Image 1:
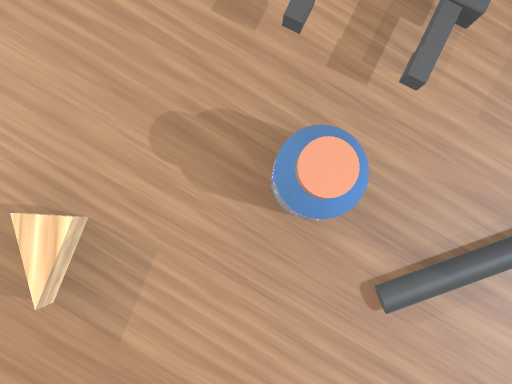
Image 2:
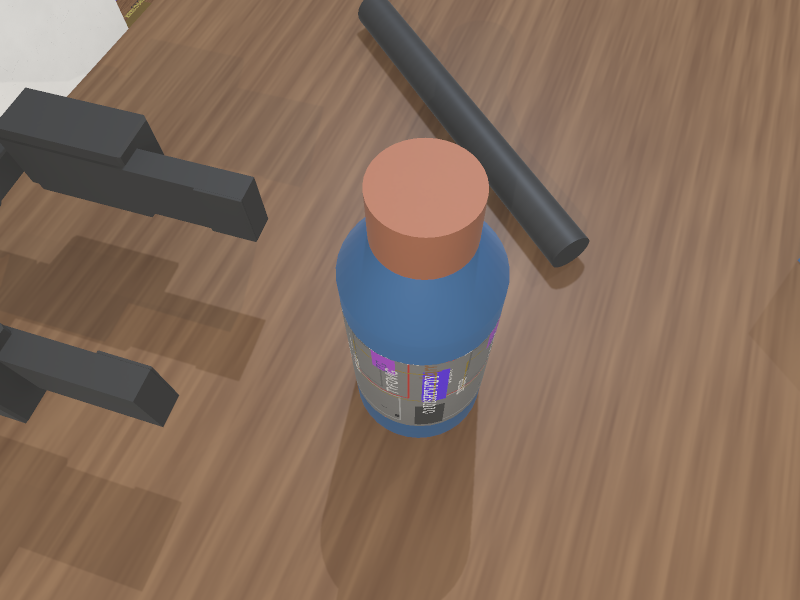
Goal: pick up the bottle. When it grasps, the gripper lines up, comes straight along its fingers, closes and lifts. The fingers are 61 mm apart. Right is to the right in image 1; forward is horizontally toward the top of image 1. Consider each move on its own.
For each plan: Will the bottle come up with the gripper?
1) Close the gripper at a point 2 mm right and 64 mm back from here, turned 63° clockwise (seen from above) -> No
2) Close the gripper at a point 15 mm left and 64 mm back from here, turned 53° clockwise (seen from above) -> Yes
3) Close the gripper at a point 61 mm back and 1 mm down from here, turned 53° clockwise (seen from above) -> No
